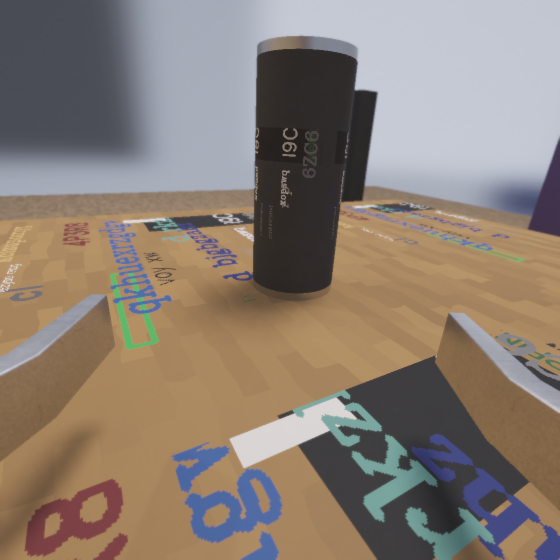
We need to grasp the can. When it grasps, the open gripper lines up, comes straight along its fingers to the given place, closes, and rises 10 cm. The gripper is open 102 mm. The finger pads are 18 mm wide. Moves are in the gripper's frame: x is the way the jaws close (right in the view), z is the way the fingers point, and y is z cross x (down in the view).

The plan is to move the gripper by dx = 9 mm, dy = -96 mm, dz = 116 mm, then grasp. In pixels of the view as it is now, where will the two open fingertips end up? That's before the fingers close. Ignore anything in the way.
(209, 46) and (407, 57)

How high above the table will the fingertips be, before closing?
132 mm

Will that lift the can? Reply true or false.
true

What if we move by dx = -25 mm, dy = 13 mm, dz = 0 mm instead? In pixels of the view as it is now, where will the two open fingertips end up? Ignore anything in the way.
(41, 351) and (356, 367)

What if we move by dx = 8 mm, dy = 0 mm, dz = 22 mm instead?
(161, 292) and (438, 306)

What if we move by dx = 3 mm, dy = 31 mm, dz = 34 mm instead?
(166, 344) and (398, 356)
